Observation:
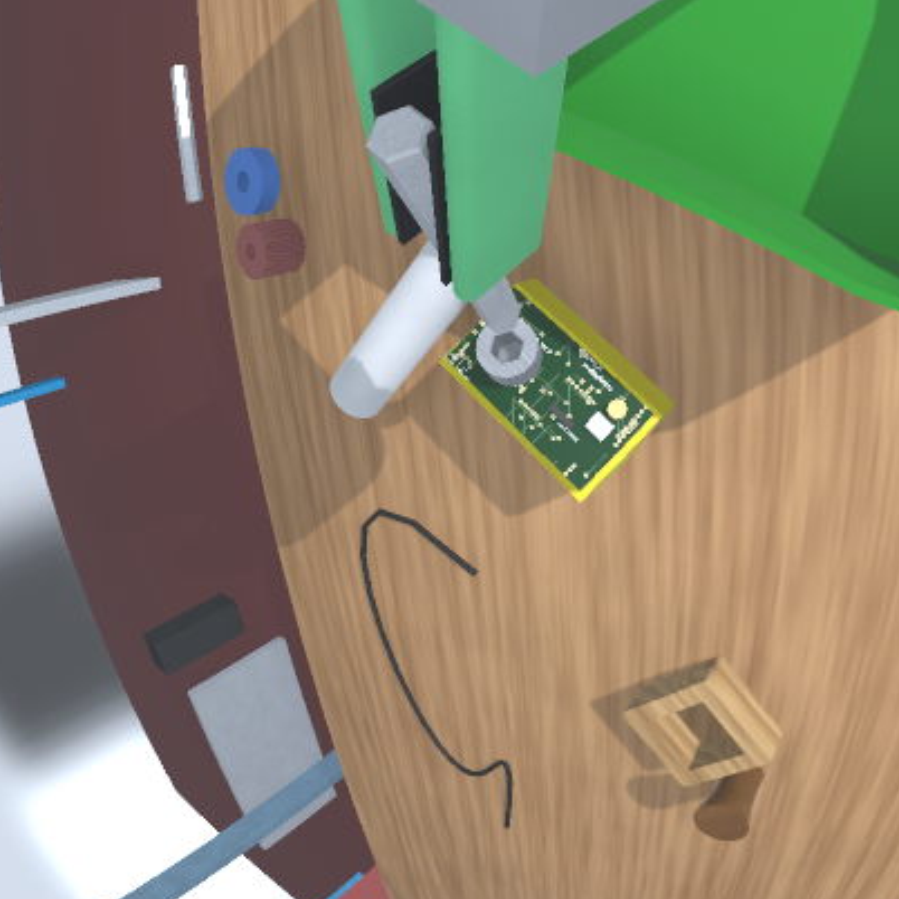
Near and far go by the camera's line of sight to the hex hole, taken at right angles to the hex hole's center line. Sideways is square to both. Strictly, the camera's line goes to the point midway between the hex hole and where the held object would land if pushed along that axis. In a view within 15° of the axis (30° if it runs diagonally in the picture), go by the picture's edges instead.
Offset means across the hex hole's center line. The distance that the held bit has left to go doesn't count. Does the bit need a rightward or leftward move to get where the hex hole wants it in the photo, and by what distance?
Leftward, 3.2 mm
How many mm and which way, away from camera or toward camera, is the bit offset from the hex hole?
3.6 mm toward the camera.
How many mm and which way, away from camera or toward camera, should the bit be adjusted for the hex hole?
3.6 mm away from the camera.
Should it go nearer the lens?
No
